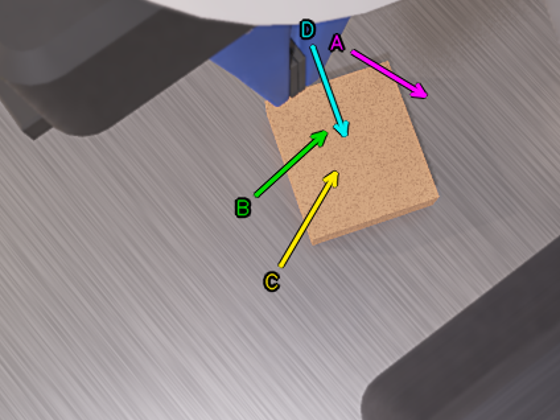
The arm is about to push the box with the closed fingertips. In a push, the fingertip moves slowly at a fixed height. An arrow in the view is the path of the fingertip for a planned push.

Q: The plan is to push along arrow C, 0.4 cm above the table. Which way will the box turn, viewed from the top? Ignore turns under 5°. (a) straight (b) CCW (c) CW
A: b
